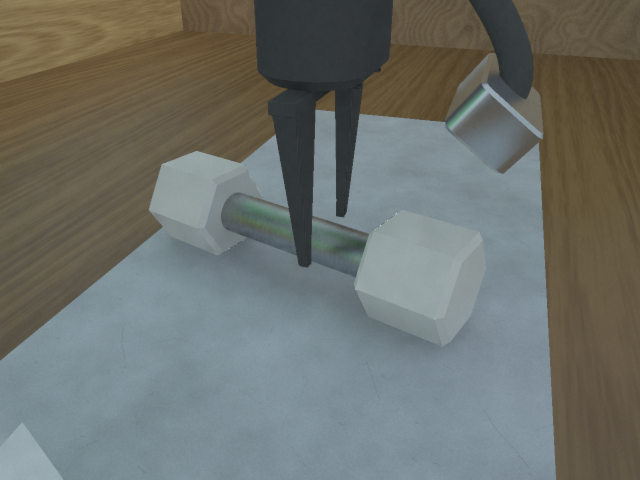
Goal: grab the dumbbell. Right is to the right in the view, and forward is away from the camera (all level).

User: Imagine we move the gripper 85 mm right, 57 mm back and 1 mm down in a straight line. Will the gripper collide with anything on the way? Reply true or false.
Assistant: true
